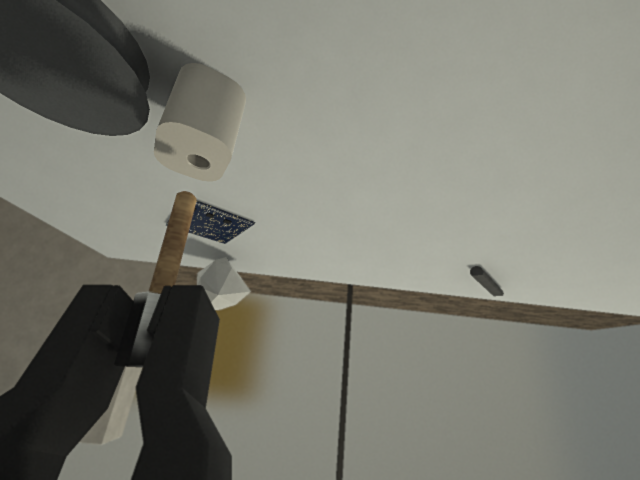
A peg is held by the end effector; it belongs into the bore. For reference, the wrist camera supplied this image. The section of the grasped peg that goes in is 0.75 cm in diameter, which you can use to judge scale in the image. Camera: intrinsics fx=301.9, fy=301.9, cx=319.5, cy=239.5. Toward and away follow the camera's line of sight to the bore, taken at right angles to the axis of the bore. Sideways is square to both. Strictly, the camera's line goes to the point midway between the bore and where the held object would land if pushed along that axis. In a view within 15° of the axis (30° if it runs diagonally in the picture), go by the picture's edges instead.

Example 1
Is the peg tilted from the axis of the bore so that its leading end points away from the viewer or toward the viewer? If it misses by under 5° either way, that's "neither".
neither
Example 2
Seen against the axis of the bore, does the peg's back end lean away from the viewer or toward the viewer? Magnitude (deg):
toward, 2°
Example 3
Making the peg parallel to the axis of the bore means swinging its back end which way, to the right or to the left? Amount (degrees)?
left, 2°
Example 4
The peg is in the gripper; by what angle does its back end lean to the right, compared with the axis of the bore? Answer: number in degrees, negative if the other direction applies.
+2
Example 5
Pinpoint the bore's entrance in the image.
[198, 162]
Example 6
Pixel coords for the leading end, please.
[187, 194]
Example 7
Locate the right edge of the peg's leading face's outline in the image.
[193, 196]
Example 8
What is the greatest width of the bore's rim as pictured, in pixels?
24 px
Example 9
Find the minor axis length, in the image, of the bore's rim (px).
11 px
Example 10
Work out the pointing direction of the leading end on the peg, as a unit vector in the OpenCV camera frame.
[0.05, -0.91, 0.40]
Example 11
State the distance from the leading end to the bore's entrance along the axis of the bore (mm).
16 mm
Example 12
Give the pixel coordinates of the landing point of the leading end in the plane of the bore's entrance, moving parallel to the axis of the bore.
[197, 161]
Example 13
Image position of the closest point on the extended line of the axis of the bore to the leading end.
[187, 195]
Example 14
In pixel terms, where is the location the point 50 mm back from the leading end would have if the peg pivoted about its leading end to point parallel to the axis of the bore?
[147, 324]
